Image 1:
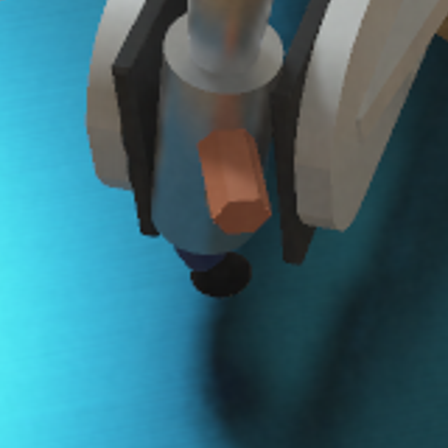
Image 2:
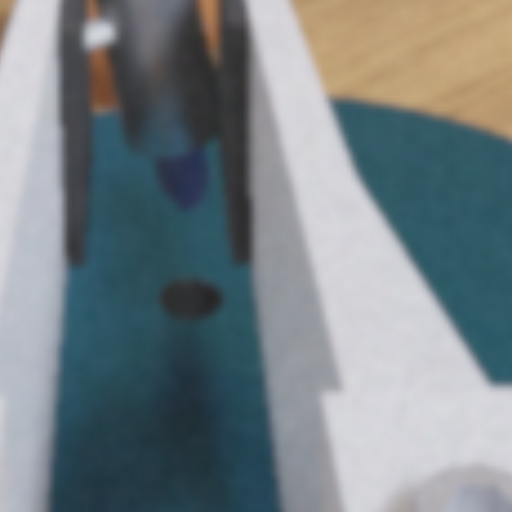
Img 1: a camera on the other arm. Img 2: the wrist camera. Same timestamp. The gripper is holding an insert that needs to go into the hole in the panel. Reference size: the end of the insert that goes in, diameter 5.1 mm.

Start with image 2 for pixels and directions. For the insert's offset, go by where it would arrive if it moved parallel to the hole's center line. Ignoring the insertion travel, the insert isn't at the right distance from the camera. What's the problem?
It's too far from the camera.

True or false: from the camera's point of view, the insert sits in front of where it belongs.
False
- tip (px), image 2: (189, 202)
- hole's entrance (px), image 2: (190, 298)
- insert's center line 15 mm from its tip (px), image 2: (158, 54)
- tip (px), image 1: (199, 260)
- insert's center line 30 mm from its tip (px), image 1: (225, 36)

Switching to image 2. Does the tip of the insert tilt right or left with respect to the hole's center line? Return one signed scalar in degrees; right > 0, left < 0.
10

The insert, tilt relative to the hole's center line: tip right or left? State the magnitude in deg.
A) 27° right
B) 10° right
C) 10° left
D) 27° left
B
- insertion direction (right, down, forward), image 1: [0.04, 0.62, 0.78]
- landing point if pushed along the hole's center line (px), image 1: (205, 306)
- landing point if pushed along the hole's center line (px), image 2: (190, 269)
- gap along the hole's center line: 6.8 mm
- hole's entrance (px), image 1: (221, 273)
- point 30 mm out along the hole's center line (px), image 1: (193, 46)

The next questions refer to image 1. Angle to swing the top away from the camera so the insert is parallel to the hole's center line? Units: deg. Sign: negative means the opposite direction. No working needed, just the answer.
5

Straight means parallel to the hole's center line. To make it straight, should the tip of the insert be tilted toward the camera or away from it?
The tip should be tilted 5° toward the camera.
